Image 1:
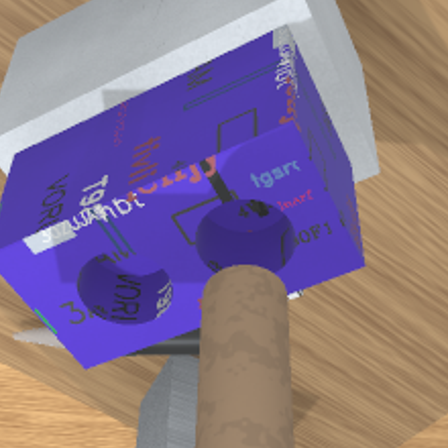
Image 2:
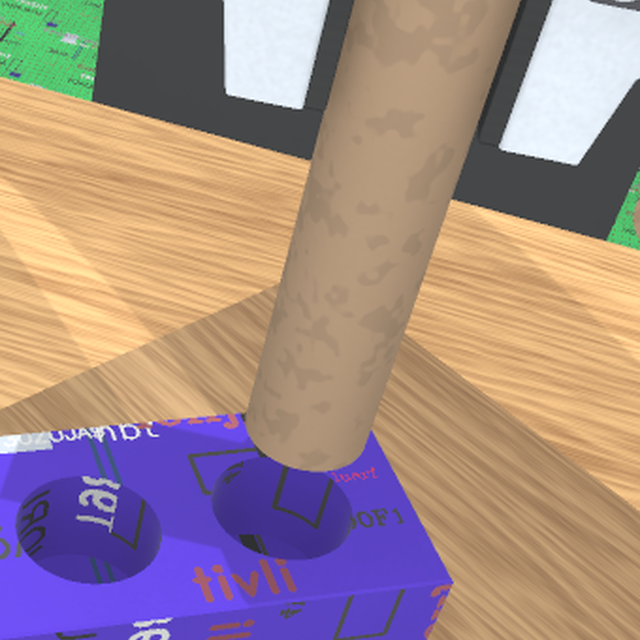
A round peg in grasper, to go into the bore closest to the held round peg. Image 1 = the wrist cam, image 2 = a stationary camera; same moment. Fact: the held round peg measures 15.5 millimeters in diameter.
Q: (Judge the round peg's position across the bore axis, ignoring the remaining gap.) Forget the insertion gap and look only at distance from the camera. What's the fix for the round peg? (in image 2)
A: Move it away from the camera.
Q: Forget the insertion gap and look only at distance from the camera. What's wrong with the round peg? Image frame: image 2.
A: Too close to the camera.
